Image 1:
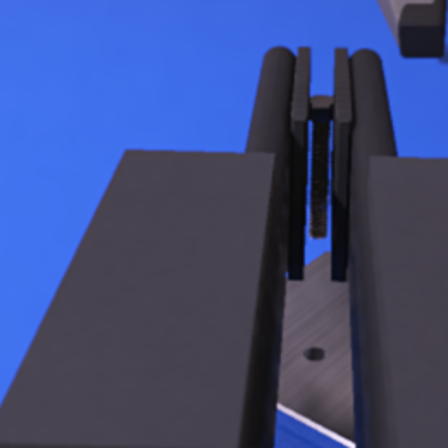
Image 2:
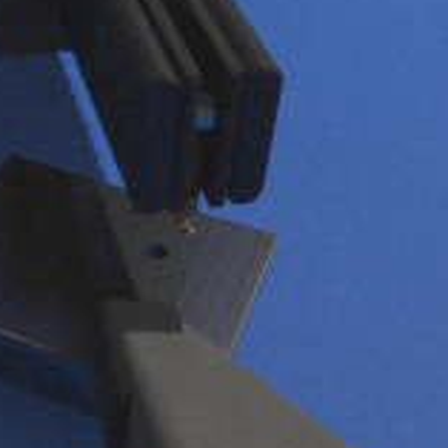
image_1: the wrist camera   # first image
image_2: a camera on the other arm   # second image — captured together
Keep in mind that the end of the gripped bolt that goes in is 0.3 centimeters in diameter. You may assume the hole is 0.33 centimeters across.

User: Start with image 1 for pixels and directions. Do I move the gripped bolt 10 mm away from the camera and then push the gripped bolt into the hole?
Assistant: Not yet. That move goes the wrong way. Shift the gripped bolt 10 mm towards the camera. Then slide it straight in.
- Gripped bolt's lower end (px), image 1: (318, 235)
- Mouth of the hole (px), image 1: (314, 354)
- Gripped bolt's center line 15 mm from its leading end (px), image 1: (320, 144)
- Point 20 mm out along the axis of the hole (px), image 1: (318, 230)
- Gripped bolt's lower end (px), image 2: (183, 227)
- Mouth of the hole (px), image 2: (157, 251)
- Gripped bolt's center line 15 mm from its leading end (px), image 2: (194, 144)
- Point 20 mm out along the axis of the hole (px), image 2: (168, 151)
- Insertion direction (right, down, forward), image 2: [0.03, 0.80, 0.60]
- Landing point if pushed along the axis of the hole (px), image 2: (175, 296)
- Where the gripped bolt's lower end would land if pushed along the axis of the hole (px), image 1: (315, 316)
